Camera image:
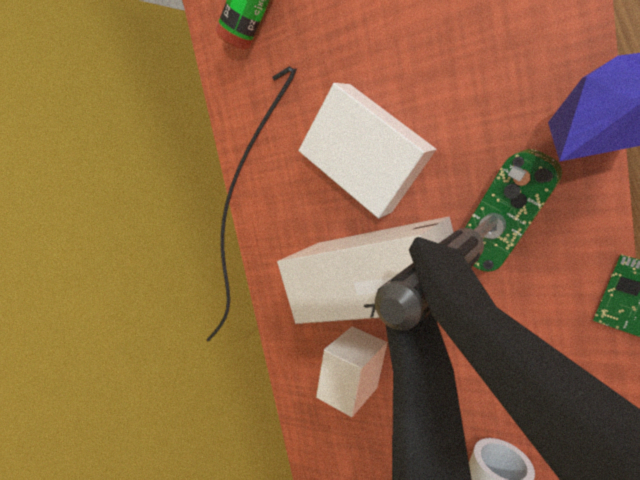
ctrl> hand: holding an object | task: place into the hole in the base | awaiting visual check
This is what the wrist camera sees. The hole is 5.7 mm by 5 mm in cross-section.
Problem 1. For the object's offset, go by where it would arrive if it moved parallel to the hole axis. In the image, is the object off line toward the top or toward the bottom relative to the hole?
Toward the top

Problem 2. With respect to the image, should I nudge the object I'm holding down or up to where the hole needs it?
down

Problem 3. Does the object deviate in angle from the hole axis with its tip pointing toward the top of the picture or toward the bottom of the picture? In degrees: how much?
0.0 degrees

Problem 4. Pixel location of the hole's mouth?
x=490, y=227

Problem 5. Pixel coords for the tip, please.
x=493, y=220

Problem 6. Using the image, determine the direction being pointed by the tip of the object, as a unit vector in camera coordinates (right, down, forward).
[0.54, -0.24, 0.81]

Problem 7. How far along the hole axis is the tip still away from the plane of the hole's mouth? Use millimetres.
5.6 mm
